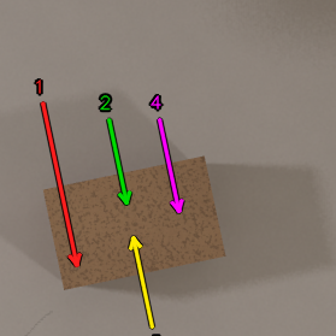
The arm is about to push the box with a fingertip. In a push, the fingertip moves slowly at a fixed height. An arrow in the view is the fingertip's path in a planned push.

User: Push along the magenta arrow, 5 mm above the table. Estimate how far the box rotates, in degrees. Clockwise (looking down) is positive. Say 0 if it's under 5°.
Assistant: 37

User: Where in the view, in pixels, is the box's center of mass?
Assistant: (131, 223)

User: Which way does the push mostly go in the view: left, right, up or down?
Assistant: down

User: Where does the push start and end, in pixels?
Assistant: From (159, 119) to (179, 211)
